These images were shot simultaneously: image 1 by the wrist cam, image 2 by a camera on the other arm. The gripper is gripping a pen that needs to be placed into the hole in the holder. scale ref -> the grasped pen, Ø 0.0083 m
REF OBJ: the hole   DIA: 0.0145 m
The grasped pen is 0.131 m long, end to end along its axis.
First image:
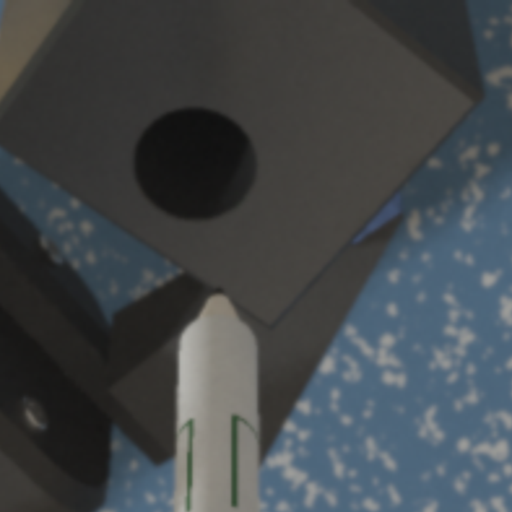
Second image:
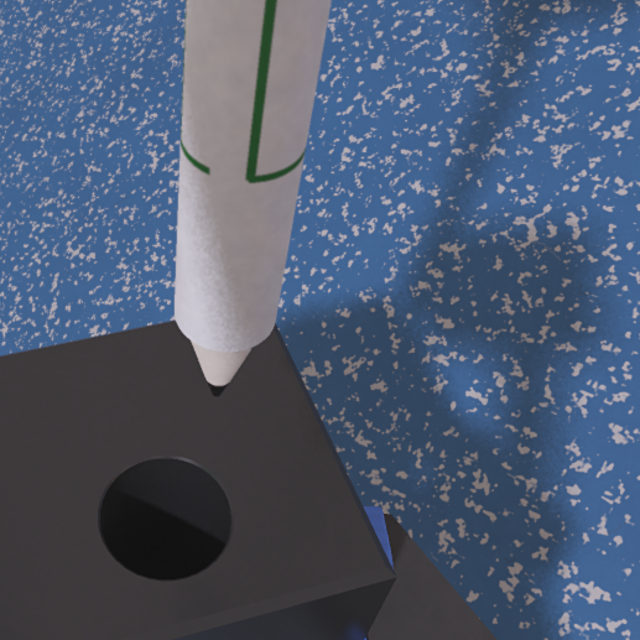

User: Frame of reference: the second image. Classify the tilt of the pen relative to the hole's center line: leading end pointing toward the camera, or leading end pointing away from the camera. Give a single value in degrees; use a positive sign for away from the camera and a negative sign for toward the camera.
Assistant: 0

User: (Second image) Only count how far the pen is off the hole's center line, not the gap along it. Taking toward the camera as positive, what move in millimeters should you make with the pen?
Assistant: 0.9 mm

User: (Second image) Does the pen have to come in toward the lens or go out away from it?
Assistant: in

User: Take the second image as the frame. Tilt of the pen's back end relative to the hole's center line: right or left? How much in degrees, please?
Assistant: 0°
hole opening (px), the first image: [195, 166]
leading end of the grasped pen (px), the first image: [219, 290]
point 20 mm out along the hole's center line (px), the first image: [192, 255]
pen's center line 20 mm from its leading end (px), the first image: [217, 394]
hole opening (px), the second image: [165, 514]
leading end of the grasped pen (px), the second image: [216, 393]
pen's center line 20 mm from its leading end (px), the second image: [233, 235]
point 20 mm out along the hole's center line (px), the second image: [169, 412]
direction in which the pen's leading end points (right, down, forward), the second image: [-0.01, 0.68, 0.74]
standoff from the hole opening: 22.4 mm
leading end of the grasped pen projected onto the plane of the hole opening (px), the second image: [203, 510]
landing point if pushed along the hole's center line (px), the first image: [220, 189]
